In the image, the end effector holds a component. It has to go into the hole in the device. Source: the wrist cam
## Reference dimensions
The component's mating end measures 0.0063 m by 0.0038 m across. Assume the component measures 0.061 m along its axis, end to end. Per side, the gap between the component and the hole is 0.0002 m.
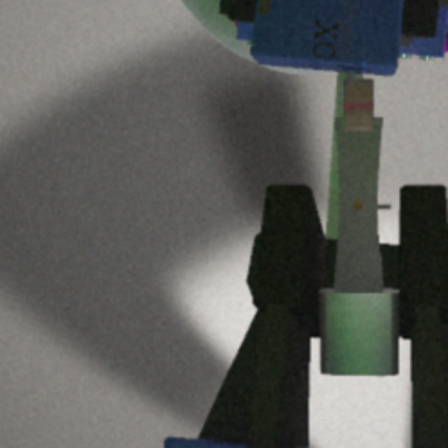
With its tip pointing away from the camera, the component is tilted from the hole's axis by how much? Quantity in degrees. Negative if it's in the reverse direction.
7
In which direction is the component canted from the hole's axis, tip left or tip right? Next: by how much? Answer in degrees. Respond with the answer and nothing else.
Left, 5 deg
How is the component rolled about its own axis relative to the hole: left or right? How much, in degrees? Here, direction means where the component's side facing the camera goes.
Can't tell exactly from this view: somewhere between 23 deg left and 5 deg right. A closer look or another angle would help.
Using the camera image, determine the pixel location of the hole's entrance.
(351, 68)
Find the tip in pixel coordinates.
(359, 81)
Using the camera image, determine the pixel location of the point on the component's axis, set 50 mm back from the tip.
(359, 322)
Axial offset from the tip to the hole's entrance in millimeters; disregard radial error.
3 mm
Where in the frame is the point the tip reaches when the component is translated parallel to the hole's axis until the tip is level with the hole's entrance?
(360, 68)
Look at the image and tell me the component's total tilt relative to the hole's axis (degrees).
8 deg
